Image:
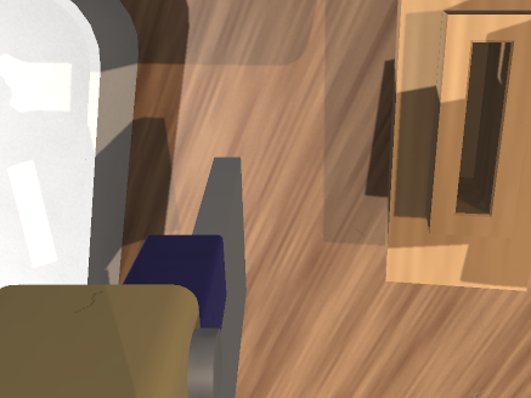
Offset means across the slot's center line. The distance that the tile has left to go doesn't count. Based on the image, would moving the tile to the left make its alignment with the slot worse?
Yes
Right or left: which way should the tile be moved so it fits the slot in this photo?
right
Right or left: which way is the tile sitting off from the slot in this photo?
left
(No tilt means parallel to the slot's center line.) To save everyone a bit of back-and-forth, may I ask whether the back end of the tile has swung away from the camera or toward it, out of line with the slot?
Away
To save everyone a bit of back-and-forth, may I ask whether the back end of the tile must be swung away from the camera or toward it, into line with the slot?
Toward
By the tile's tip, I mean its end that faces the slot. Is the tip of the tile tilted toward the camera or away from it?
toward
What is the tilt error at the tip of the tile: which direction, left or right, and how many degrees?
Left, 9.5°
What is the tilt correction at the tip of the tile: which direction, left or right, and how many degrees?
Right, 9.5°
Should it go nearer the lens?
Yes
